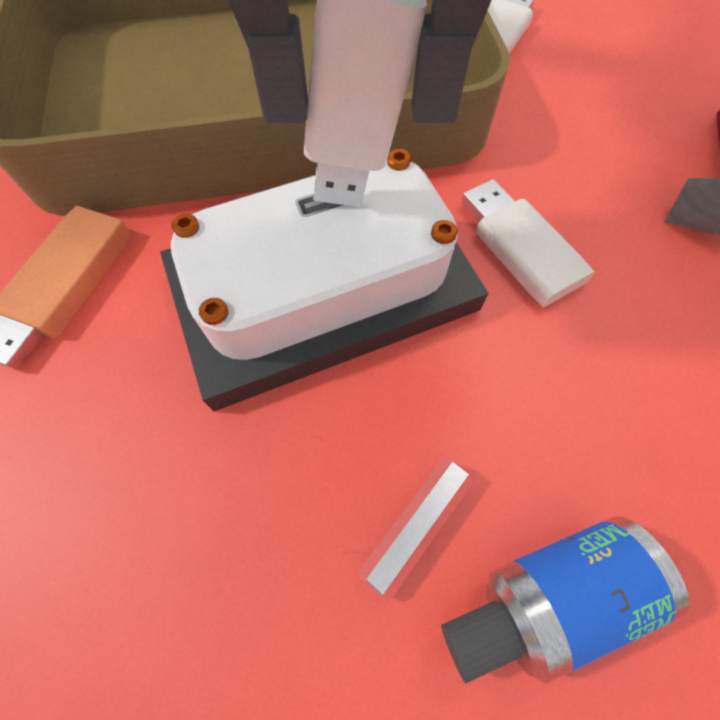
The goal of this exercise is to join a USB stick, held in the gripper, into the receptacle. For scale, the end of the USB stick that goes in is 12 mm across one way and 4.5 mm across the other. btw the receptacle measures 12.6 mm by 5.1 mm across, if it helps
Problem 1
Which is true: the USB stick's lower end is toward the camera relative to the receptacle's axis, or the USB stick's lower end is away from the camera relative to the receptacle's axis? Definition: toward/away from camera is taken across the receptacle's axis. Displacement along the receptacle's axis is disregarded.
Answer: Toward
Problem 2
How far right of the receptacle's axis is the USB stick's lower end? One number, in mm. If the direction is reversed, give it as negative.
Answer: +3.5
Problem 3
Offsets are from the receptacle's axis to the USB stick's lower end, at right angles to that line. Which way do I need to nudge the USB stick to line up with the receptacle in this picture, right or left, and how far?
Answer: Left, 3.5 mm
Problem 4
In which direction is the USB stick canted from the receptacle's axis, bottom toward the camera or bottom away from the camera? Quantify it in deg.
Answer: 3° toward
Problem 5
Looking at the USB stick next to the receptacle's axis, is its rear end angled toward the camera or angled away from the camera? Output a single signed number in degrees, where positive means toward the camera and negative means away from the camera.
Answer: -3
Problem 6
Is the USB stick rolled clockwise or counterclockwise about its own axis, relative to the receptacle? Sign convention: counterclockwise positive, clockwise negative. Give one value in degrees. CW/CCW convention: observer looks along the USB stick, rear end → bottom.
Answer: -23
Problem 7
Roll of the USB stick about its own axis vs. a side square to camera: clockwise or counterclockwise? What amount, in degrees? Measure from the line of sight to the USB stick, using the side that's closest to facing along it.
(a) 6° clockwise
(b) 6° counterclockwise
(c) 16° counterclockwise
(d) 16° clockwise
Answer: b
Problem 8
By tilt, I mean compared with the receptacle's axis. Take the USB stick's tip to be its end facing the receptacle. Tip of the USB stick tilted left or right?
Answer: Left
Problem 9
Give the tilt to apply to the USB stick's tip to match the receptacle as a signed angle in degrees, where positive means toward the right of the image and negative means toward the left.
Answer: +11°
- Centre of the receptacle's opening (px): x=323, y=200
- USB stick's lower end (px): x=337, y=198
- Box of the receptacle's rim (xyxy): [297, 186, 350, 215]
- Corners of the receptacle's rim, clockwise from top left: x=297, y=201, x=343, y=186, x=350, y=200, x=303, y=215
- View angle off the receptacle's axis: 44°
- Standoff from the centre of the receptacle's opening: 1.3 mm
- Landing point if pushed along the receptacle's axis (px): x=337, y=202
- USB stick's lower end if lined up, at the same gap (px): x=323, y=196
